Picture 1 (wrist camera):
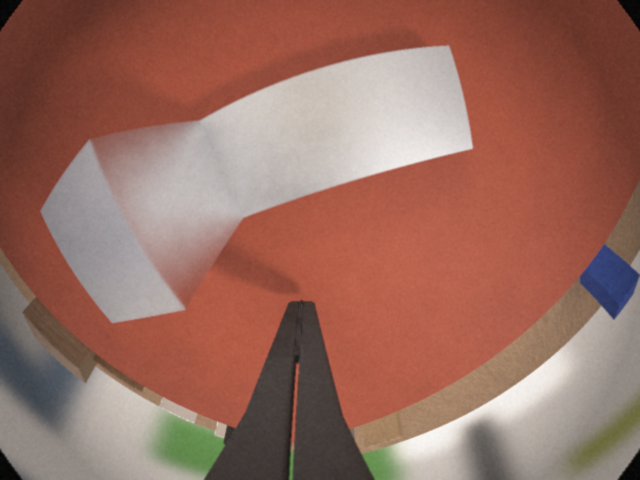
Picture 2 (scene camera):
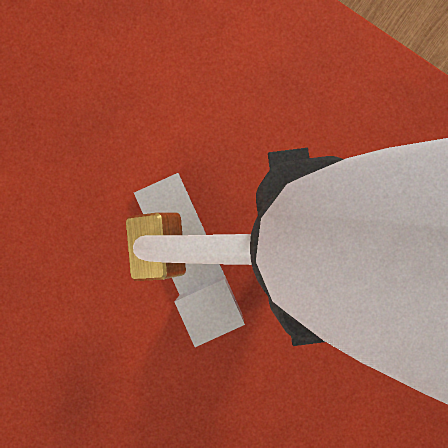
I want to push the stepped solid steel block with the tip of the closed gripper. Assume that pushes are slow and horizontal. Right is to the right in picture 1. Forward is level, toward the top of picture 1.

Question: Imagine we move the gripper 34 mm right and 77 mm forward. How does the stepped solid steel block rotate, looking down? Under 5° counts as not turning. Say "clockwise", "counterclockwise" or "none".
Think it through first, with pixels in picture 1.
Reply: The push goes from (302, 305) to (401, 122).
In picture 1, it goes mostly up.
The center of mass is at (215, 173). Projected to the push's height, it's at (231, 164).
The push's line passes right of the center of mass.
Pushing up, right of the center of mass, turns it counterclockwise.
Answer: counterclockwise

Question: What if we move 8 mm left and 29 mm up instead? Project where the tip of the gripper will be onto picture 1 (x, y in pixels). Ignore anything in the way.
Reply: (276, 359)
